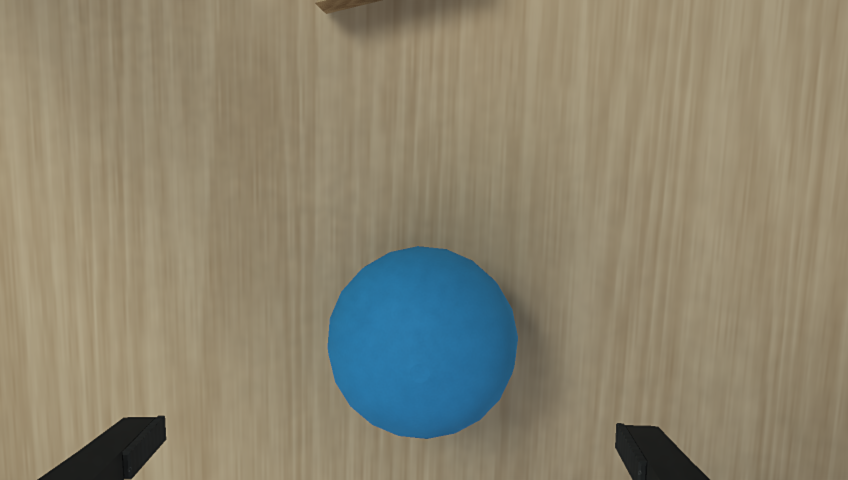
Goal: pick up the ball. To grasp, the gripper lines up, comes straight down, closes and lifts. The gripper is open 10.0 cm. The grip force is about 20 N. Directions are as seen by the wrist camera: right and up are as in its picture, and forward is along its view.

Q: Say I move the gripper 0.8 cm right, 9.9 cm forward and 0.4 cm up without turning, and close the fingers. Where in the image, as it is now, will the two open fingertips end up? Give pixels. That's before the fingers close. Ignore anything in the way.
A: (286, 344) and (562, 348)

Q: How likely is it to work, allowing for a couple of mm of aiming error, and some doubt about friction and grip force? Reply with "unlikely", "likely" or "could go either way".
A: likely
